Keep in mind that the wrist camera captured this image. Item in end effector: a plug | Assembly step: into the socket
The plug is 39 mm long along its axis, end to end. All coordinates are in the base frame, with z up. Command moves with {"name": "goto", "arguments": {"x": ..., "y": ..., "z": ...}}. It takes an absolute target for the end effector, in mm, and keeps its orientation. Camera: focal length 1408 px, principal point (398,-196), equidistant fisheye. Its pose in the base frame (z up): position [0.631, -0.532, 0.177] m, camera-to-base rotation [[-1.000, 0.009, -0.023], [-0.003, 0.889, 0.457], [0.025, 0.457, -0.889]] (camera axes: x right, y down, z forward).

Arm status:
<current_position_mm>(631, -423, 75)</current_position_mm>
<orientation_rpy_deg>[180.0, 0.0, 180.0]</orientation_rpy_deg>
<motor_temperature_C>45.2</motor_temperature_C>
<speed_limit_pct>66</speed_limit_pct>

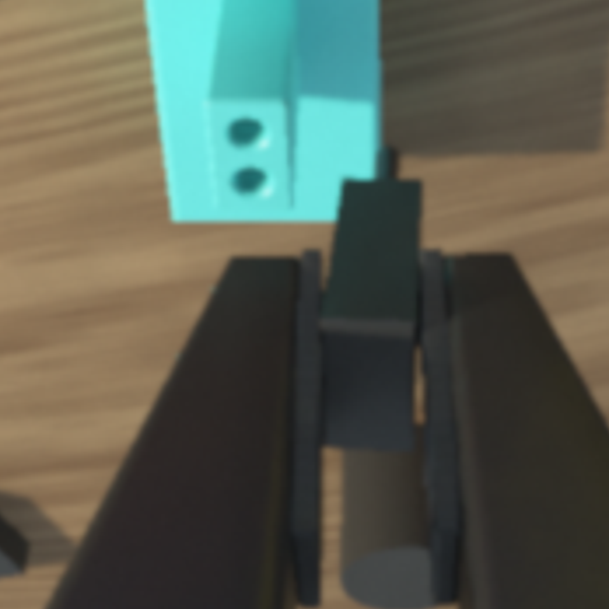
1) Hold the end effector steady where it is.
{"name": "goto", "arguments": {"x": 631, "y": -423, "z": 75}}
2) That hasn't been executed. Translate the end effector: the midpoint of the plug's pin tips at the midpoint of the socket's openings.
{"name": "goto", "arguments": {"x": 648, "y": -424, "z": 71}}
